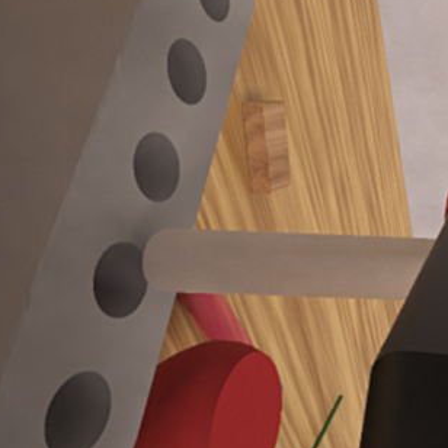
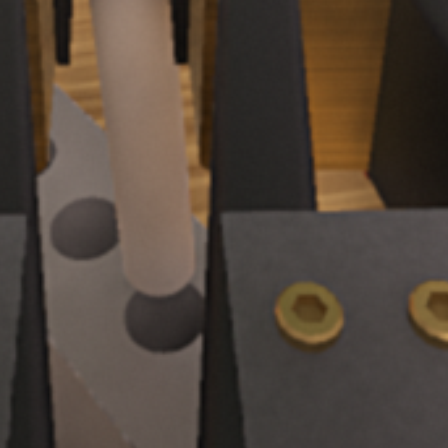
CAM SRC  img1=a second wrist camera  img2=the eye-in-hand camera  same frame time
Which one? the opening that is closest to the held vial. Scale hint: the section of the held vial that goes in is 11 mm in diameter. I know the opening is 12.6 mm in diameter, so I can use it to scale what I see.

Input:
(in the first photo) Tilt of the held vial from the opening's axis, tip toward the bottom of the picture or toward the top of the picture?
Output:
Up
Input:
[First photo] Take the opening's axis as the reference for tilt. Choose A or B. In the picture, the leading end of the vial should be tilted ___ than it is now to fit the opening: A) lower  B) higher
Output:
A
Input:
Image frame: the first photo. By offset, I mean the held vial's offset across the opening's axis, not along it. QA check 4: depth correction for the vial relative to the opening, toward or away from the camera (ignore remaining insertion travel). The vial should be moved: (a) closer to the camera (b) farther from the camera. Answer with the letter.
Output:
a
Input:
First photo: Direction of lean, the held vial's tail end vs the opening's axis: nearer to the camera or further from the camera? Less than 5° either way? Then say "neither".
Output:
neither
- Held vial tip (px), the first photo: [161, 259]
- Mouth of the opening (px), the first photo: [122, 279]
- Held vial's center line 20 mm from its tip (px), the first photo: [280, 263]
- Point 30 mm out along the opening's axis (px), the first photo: [306, 279]
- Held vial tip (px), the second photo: [159, 267]
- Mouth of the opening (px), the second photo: [165, 314]
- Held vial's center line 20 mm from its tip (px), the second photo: [149, 173]
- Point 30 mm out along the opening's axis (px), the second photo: [140, 170]
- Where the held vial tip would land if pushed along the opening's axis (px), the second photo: [162, 282]
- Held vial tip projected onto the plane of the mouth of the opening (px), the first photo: [142, 259]
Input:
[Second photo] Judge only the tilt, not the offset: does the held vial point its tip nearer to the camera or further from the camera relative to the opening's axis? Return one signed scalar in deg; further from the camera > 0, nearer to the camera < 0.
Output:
0.4
